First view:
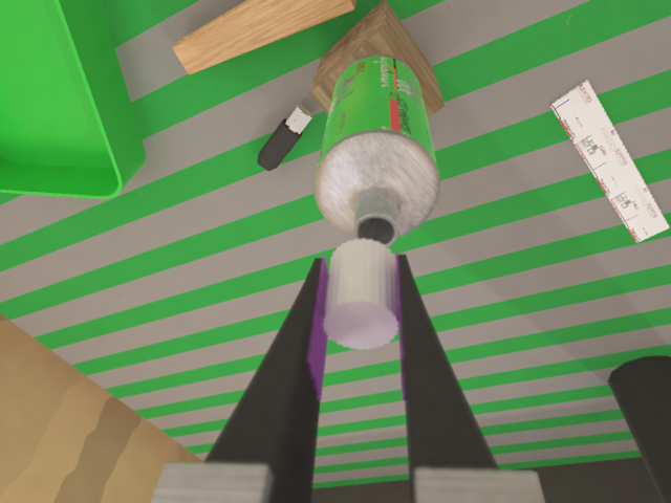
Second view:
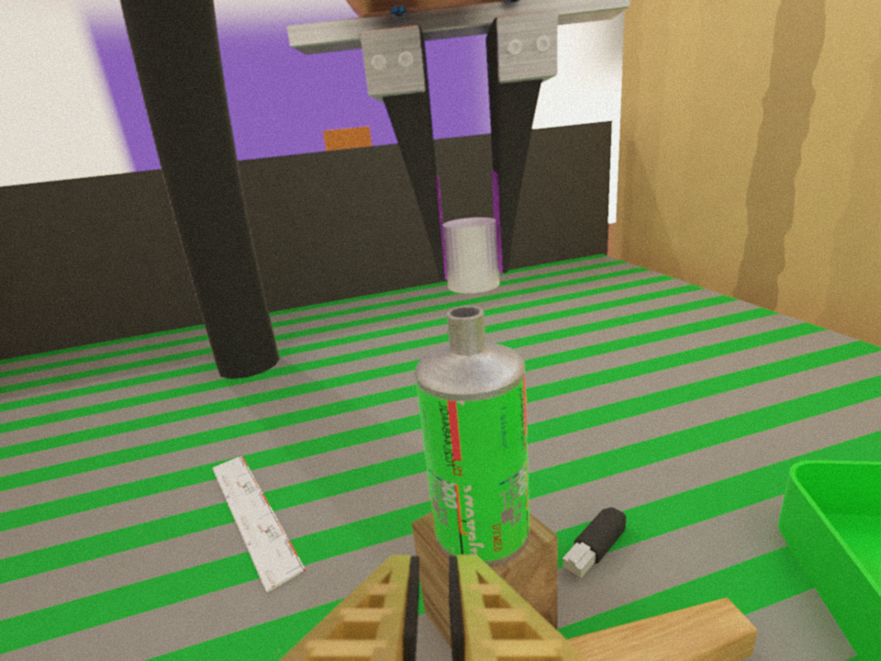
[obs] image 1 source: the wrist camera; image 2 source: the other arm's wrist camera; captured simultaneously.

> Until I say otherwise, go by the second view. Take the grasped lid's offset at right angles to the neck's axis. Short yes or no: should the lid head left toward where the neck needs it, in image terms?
Yes

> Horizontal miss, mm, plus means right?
4 mm

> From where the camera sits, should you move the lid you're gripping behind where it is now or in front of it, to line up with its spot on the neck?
In front

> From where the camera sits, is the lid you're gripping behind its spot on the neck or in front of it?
Behind
